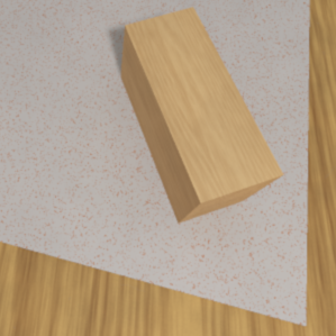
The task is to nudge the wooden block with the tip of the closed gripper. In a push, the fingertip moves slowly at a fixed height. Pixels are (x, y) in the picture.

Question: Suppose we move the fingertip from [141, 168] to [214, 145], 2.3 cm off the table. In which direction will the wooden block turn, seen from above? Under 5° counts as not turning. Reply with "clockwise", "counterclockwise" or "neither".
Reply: counterclockwise
